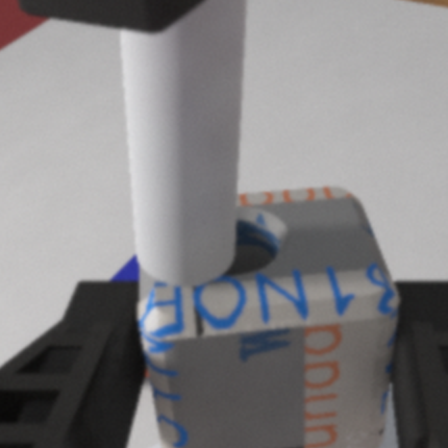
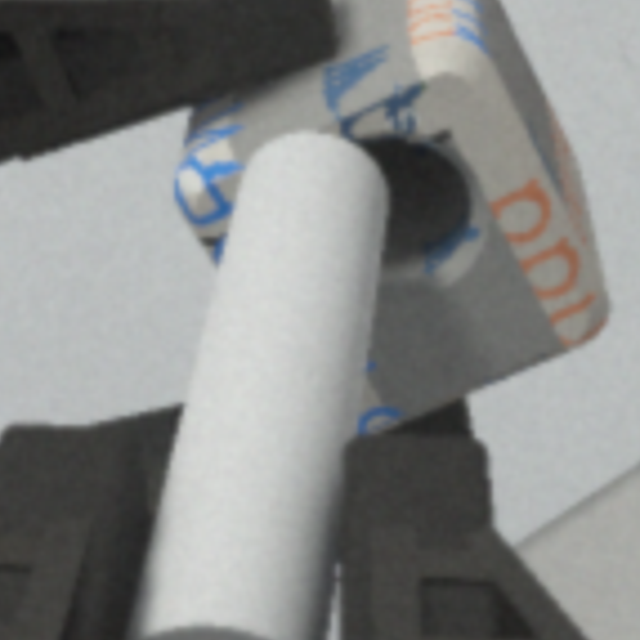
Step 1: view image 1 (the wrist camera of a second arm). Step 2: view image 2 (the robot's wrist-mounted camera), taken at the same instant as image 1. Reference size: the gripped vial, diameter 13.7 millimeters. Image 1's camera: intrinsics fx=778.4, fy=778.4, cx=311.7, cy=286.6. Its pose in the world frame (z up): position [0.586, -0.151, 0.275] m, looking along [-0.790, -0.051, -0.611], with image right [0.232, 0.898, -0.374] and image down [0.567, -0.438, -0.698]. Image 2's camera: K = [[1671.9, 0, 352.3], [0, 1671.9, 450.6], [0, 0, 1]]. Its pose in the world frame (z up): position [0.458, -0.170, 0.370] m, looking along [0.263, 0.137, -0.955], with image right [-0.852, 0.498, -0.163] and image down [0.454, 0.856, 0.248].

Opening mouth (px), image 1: (228, 238)
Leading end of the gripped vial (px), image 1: (186, 255)
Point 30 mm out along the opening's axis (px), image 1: (215, 43)
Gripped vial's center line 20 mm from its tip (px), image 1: (184, 140)
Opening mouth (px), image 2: (393, 218)
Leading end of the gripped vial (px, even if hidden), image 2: (315, 190)
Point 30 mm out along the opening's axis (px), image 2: (396, 395)
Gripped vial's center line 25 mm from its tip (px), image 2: (282, 363)
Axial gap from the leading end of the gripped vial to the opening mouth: 1.1 mm
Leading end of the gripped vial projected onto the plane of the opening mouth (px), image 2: (315, 184)
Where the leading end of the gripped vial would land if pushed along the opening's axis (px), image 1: (186, 261)
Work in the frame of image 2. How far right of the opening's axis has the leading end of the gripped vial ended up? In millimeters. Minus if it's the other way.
-7.4
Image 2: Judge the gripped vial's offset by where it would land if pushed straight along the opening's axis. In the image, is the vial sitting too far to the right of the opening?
No
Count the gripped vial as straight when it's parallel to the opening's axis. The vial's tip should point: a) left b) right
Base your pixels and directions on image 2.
a
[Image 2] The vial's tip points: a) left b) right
b
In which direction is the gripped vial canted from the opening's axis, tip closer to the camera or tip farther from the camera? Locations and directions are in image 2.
Closer
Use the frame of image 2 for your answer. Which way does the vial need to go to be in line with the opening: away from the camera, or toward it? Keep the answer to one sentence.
It needs to go away from the camera.
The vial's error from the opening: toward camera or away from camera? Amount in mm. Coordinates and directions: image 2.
Toward camera, 3.3 mm.
